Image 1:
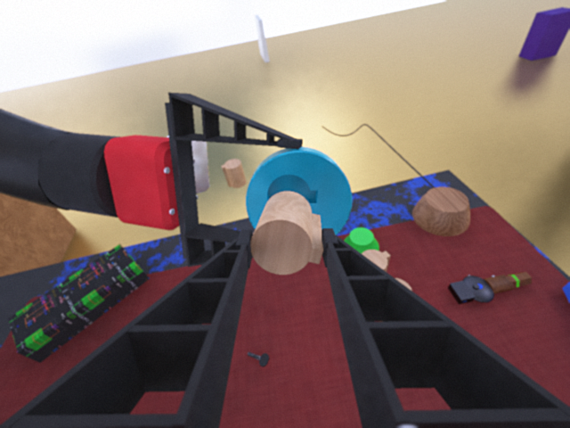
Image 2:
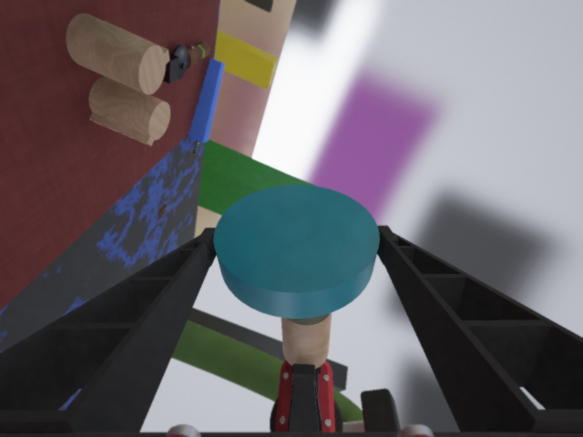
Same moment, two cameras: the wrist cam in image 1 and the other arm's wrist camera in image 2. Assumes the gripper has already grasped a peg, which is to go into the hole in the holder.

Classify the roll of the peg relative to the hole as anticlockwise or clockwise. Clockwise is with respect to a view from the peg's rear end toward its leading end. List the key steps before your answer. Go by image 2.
Across its leading end, its midline runs from (280, 306) to (331, 299)
Matched to the hole, that would run from (280, 303) to (332, 302)
So it's rolled about 9° clockwise
=> clockwise
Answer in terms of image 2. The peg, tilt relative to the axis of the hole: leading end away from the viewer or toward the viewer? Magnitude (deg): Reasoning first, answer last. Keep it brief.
Leading end at (306, 302)
30 mm back along its center line: (305, 335)
If it were straight, that would be at (305, 331)
The difference has a component of 3.8 px toward the viewer
At about 1.49 px/mm, that's 3.8 / 1.49 = 2.6 mm
Its rear end leans asin(2.6 / 30) = 5° that way, so its leading end points away from the viewer
=> 5 degrees away
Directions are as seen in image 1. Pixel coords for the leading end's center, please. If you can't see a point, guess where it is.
(287, 214)
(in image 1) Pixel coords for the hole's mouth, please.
(289, 195)
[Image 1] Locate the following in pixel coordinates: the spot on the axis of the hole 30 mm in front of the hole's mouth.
(289, 211)
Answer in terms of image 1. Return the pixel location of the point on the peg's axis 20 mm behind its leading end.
(285, 227)
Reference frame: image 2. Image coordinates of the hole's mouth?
(309, 263)
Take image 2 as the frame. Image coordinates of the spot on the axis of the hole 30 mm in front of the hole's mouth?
(308, 300)
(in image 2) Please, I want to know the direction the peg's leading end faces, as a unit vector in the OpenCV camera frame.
[-0.02, -0.84, -0.54]
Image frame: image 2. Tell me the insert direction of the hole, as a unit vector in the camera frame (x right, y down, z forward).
[-0.02, -0.79, -0.61]
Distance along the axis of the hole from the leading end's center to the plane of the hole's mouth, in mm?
30.8 mm
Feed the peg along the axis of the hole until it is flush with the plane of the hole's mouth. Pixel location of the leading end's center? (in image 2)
(306, 265)
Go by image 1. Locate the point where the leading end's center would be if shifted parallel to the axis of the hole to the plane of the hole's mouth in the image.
(287, 197)
